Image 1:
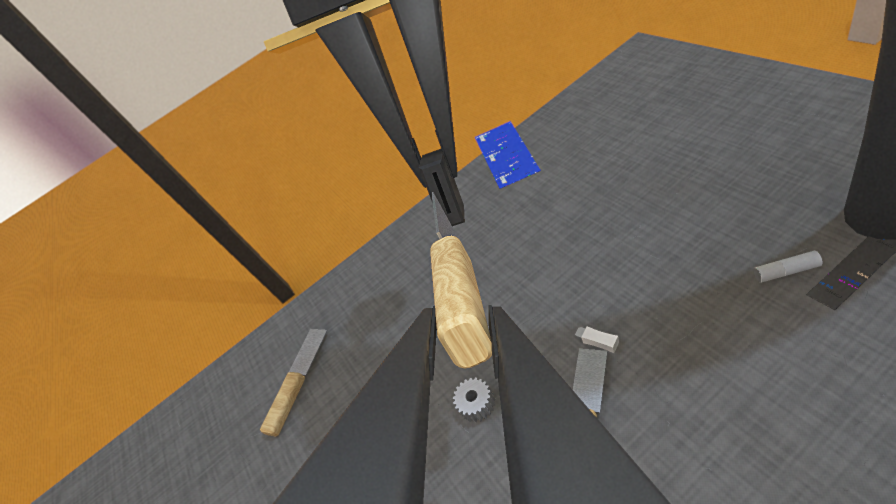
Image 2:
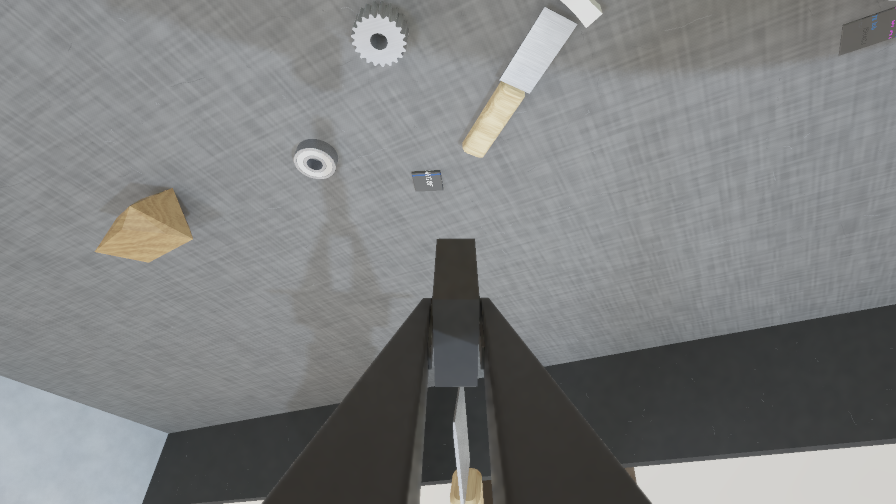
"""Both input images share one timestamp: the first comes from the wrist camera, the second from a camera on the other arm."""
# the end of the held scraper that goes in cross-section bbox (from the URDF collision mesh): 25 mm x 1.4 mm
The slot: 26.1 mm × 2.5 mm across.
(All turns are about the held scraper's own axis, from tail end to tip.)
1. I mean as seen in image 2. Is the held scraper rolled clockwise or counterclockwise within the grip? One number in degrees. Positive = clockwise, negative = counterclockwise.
25
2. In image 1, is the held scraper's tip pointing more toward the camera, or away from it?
away
